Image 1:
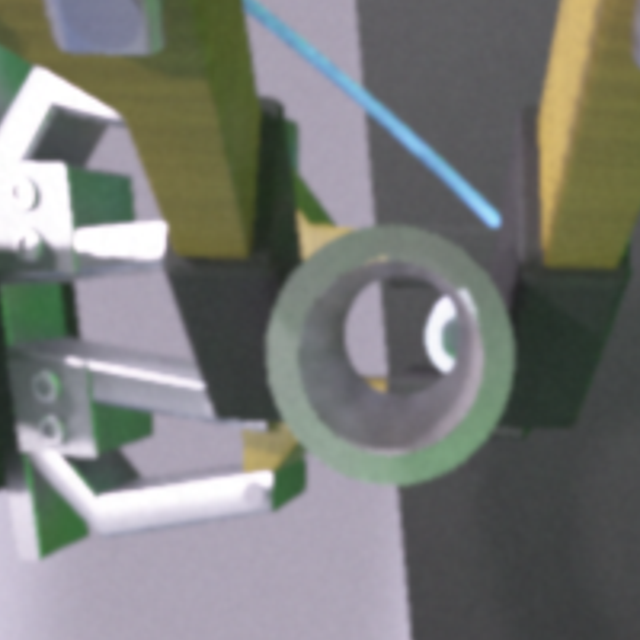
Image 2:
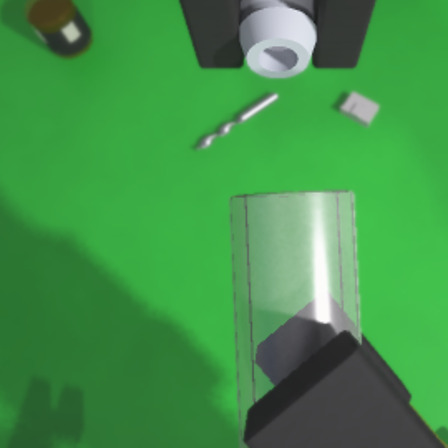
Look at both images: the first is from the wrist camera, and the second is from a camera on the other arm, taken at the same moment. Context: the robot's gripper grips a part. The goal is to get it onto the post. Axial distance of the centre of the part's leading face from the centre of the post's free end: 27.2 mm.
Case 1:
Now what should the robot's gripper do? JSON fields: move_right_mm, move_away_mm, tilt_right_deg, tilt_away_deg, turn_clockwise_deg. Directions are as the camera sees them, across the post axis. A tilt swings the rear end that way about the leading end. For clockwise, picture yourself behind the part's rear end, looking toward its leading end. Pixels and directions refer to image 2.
{"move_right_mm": -2.1, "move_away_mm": -0.1, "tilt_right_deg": -2, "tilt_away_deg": -20, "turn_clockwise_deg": 0}
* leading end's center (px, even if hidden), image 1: [402, 336]
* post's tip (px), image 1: [461, 338]
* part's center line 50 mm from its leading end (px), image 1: [391, 358]
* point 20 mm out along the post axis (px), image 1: [419, 347]
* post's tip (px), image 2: [278, 59]
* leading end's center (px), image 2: [291, 194]
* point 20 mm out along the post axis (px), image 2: [278, 155]
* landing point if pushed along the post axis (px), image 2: [289, 59]
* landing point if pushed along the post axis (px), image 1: [462, 324]
